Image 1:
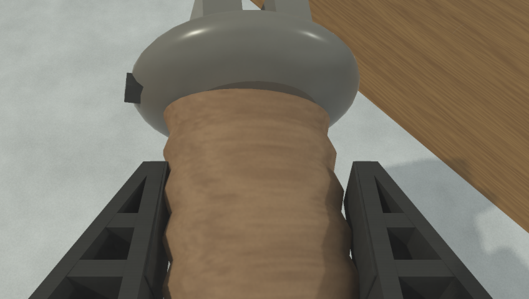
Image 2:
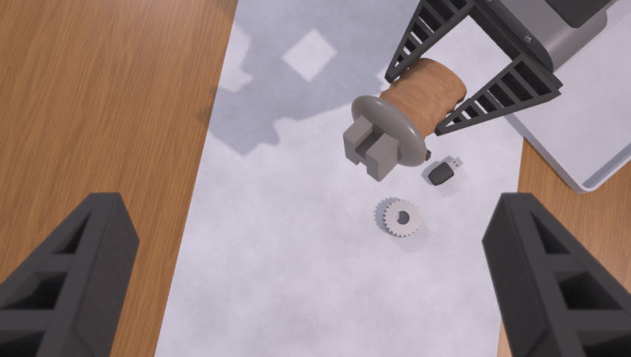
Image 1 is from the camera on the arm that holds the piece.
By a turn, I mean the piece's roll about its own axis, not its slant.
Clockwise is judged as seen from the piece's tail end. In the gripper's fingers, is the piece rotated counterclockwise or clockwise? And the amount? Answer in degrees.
Clockwise, 19°

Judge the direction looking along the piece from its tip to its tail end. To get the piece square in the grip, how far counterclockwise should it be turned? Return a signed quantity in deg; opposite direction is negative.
-19

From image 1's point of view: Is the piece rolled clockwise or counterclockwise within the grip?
Clockwise

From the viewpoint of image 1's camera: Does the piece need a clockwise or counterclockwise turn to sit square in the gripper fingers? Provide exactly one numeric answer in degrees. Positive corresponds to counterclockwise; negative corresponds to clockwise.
19
